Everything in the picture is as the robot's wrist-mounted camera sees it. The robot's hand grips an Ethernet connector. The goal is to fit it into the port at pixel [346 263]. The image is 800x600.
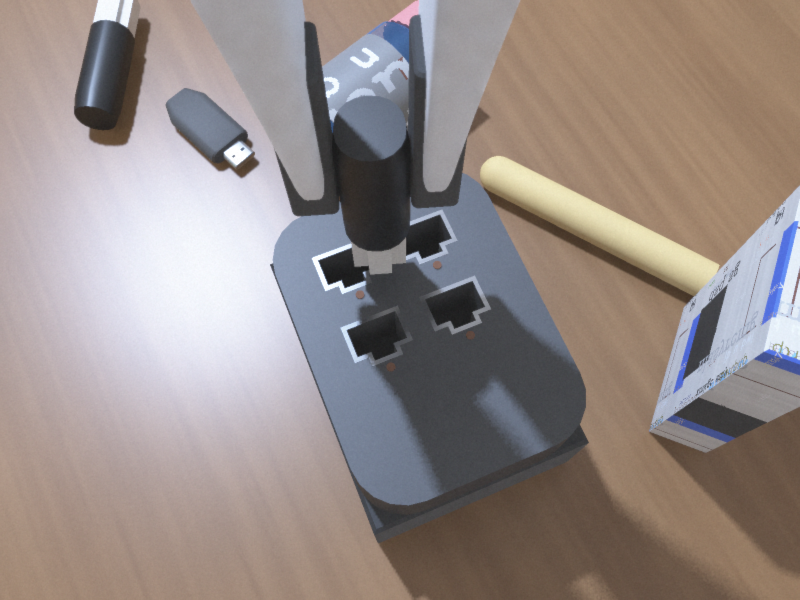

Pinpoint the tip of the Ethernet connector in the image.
[379, 252]
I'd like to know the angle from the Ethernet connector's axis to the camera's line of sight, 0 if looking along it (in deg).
26
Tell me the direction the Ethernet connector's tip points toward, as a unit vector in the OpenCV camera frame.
[0.01, 0.38, 0.93]
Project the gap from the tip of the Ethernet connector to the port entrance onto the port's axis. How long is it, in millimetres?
6.7 mm
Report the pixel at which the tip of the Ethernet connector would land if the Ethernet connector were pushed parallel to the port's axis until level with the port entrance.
[380, 264]
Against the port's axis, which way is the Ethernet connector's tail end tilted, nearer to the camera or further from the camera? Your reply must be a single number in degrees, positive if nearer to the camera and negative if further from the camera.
-1
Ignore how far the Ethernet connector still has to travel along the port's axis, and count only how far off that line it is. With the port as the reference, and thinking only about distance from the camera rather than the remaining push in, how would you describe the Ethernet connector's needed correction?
Further from the camera
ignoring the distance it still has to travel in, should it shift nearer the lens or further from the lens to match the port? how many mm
further from the lens, 1.1 mm
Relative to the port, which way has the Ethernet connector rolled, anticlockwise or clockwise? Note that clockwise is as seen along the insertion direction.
clockwise
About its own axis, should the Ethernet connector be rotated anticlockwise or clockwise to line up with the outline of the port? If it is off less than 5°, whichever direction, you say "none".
anticlockwise
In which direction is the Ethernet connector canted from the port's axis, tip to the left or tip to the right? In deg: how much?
0°
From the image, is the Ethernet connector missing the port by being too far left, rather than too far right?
No
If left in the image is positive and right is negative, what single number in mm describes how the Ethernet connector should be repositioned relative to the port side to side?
+7.8 mm
